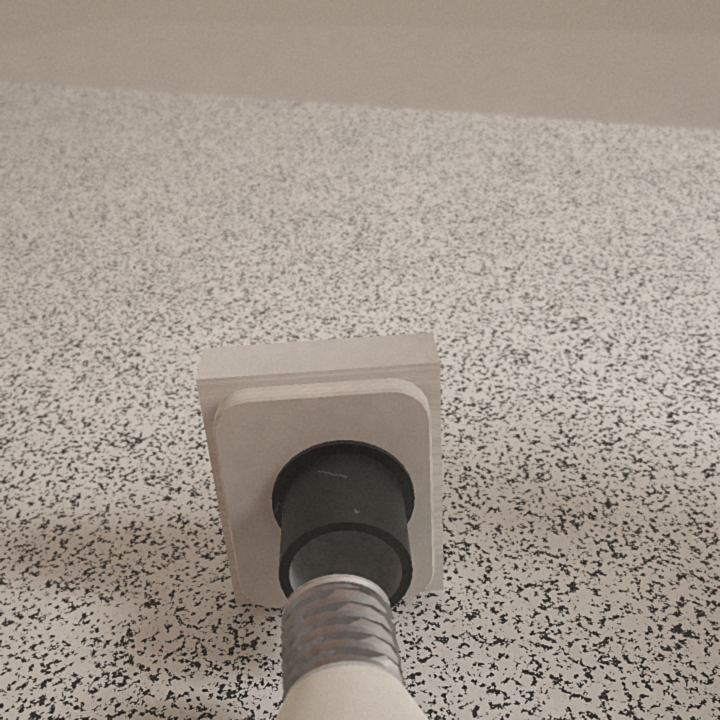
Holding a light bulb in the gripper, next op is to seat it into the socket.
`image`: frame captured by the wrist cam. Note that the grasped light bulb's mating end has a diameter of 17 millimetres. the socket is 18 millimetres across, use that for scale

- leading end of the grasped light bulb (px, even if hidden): [336, 612]
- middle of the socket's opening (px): [345, 574]
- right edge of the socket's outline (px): [402, 572]
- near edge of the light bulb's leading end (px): [335, 574]
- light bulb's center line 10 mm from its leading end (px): [341, 665]
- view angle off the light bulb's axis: 47 degrees
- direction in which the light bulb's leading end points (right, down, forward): [-0.10, -0.51, 0.86]
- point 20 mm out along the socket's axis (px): [349, 676]
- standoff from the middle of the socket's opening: 8 mm
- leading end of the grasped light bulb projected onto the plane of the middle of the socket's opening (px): [335, 574]
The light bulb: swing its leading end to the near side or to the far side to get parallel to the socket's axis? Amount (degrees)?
1 degree to the far side
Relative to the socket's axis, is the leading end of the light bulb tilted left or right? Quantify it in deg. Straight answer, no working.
3 degrees left
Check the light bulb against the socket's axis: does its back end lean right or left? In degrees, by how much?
3 degrees right
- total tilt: 4 degrees
